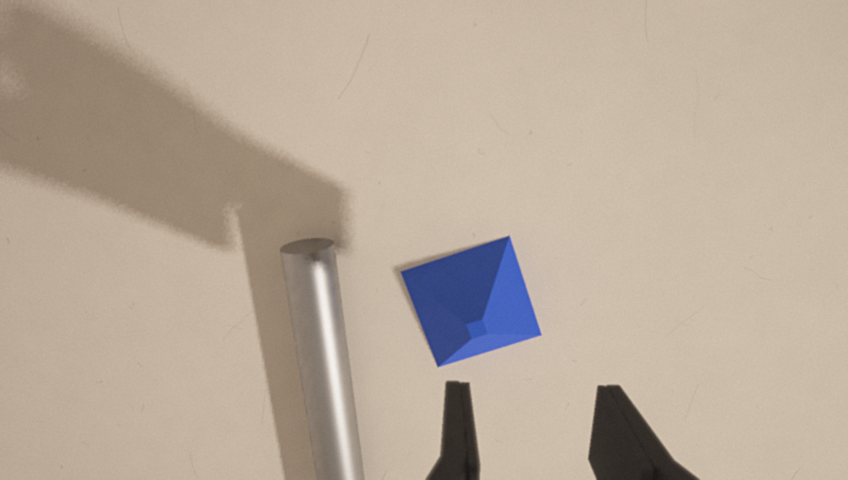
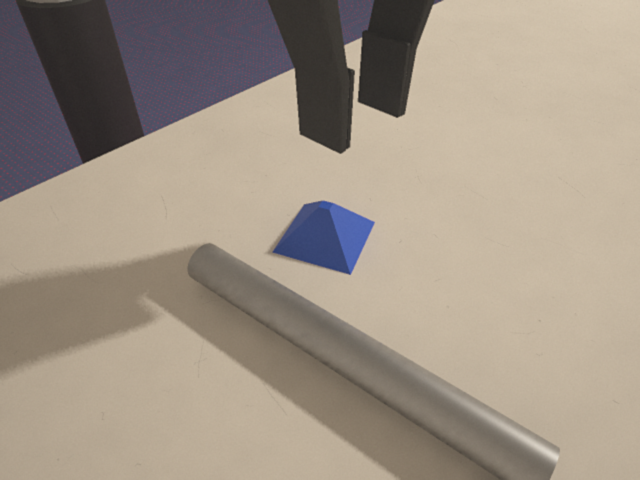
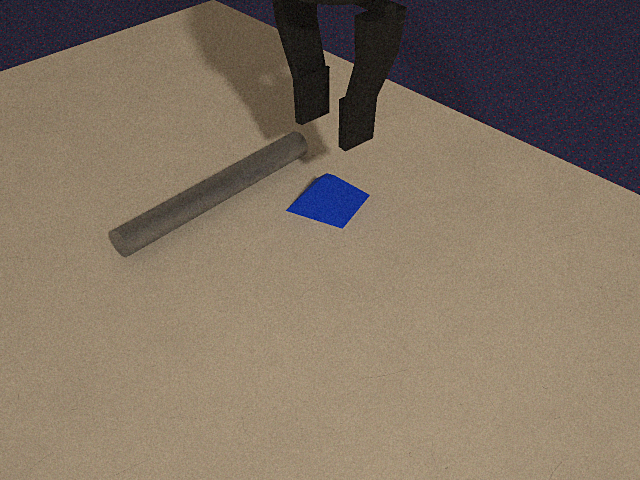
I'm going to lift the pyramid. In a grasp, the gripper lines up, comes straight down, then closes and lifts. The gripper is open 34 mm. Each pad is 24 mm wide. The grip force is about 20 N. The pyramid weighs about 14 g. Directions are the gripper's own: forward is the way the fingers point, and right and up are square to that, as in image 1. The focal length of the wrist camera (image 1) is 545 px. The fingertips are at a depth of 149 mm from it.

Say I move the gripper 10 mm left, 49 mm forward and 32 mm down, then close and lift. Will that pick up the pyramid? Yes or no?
No

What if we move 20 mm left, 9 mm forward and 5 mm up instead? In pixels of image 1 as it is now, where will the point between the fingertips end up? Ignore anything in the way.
(457, 384)
